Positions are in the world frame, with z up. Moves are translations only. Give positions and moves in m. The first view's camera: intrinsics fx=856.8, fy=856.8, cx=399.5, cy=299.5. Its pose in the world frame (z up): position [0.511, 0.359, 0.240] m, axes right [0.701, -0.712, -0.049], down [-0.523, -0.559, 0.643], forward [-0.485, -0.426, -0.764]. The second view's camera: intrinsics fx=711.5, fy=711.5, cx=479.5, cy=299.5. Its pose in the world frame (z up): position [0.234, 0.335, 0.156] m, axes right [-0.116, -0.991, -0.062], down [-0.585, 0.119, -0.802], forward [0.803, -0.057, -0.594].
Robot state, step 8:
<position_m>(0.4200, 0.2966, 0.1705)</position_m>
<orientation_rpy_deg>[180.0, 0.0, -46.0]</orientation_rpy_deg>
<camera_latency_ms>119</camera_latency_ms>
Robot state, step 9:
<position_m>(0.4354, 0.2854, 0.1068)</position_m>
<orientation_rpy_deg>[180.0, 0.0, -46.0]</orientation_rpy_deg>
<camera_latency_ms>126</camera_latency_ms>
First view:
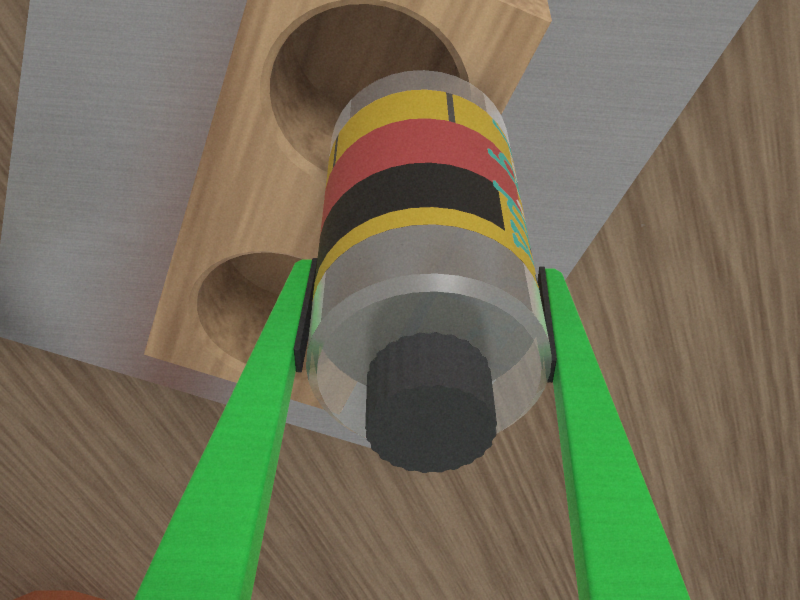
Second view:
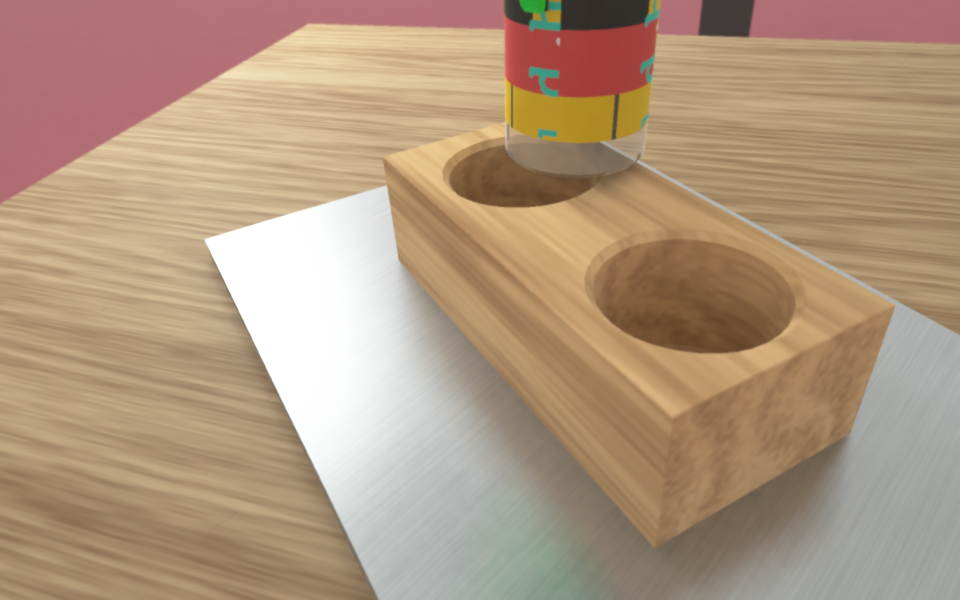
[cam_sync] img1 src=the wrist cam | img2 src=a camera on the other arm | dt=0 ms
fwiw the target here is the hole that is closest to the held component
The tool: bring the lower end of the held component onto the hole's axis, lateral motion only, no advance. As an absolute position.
(0.4337, 0.3020, 0.1068)

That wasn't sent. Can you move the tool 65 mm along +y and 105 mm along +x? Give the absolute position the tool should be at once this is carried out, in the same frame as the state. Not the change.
(0.5404, 0.3504, 0.1068)
